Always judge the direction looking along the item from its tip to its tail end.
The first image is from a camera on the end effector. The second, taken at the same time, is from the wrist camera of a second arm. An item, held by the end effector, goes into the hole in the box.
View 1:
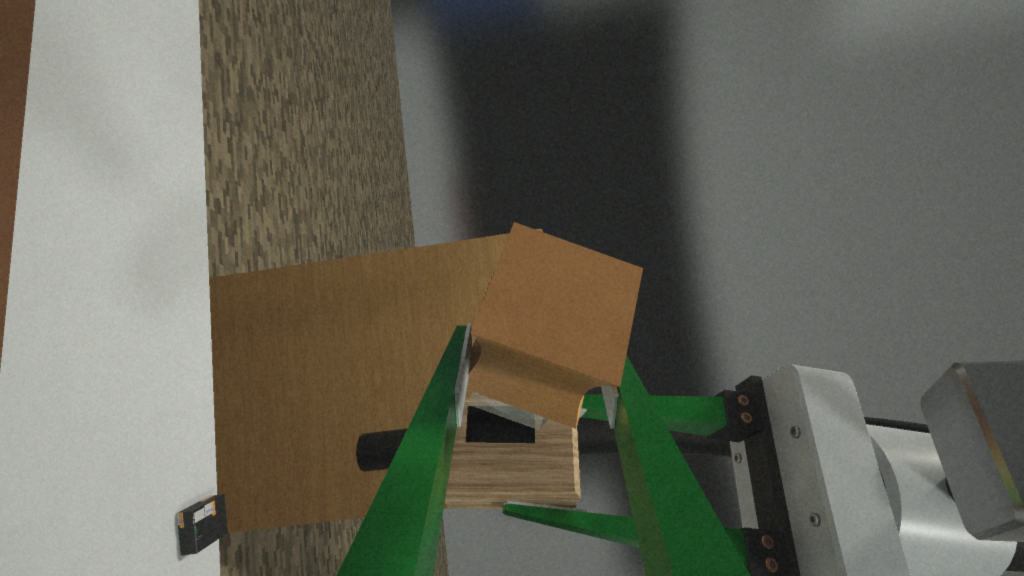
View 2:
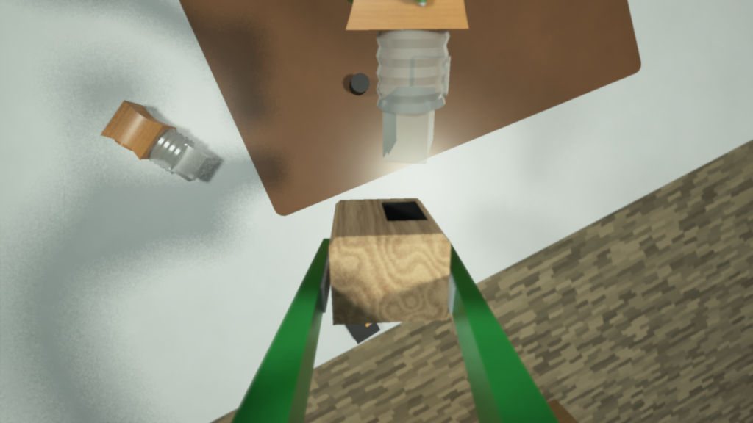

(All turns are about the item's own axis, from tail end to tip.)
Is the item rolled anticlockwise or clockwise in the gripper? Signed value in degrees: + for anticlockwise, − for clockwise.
16.1
